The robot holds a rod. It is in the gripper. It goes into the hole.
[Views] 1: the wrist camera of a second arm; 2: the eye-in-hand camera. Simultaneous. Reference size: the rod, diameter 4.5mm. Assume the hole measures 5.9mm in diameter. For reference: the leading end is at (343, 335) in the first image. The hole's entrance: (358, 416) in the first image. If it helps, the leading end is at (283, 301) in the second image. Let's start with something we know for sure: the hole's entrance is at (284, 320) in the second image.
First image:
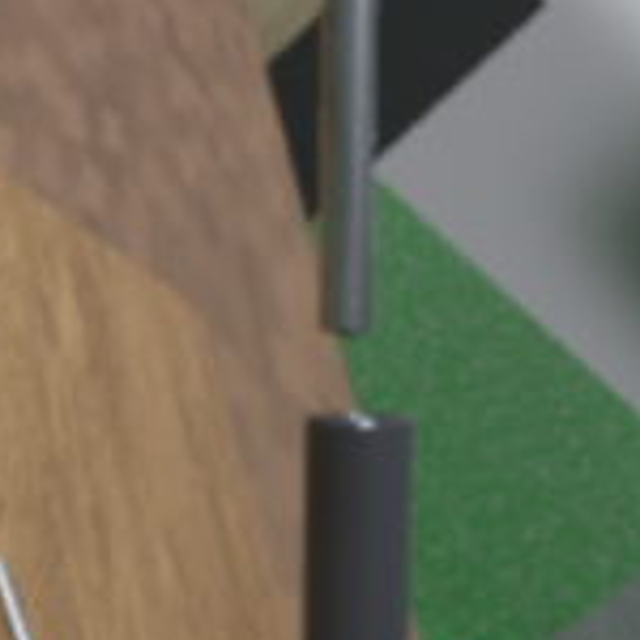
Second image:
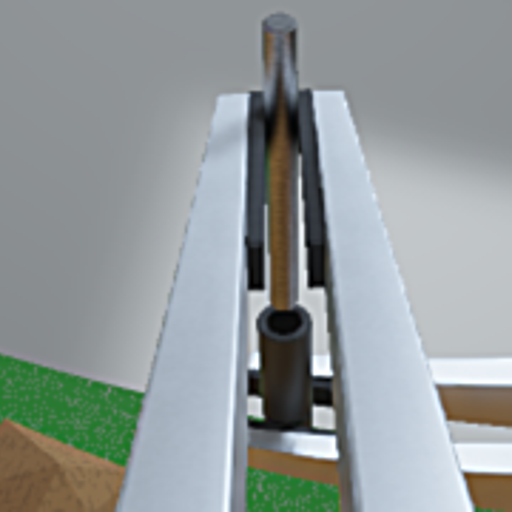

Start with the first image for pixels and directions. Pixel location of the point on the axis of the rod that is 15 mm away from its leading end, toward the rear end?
(347, 155)

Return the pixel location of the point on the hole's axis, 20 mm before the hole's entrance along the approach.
(362, 177)

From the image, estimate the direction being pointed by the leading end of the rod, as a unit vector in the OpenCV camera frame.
[-0.02, 1.00, -0.03]

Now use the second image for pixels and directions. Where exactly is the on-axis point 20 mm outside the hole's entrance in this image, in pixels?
(281, 240)

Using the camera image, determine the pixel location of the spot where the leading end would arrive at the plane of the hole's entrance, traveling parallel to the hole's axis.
(284, 327)

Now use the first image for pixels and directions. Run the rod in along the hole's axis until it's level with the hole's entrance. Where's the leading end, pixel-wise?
(342, 416)

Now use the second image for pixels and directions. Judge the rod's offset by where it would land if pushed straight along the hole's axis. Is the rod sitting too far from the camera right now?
No

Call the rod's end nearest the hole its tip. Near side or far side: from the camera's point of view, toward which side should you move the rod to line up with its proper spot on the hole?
Far side

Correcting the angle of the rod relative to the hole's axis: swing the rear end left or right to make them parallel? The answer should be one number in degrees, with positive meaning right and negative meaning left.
-1

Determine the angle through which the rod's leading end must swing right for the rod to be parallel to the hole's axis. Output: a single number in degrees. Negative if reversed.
+1

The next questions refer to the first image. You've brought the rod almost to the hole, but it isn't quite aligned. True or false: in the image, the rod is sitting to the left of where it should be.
True

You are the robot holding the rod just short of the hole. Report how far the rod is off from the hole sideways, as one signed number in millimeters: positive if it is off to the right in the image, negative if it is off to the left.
-1 mm
